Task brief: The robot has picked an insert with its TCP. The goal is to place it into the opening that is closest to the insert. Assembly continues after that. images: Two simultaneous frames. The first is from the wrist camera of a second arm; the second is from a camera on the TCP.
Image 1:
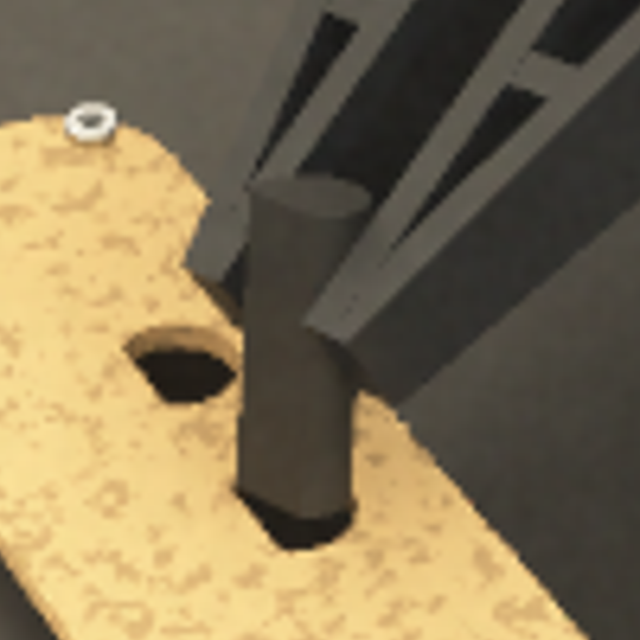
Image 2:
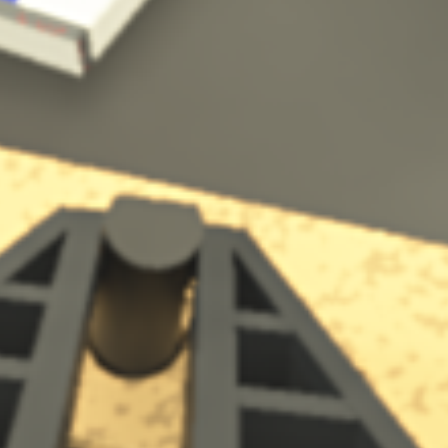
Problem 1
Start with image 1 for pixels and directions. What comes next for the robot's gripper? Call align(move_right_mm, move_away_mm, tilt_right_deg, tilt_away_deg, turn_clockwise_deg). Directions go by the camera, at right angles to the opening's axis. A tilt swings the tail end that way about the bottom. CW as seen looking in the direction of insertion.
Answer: align(0.0, 0.0, -2, -17, 14)
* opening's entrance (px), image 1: x=291, y=506
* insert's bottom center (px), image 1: x=291, y=493
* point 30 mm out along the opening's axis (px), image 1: x=296, y=234
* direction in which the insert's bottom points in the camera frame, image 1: [-0.02, 0.90, 0.44]
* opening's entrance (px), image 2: x=137, y=339
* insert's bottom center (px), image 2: x=135, y=331
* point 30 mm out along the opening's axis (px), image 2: x=110, y=160
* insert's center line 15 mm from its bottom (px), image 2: x=145, y=274
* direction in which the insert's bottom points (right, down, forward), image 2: [-0.08, 0.54, 0.83]
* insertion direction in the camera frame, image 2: [0.08, 0.74, 0.67]
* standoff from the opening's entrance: 1.6 mm
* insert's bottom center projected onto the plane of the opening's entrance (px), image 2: x=136, y=339
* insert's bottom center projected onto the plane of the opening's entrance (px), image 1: x=291, y=506

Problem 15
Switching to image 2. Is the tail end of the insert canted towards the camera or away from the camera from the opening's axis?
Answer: towards

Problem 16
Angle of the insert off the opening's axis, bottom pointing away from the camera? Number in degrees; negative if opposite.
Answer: 16
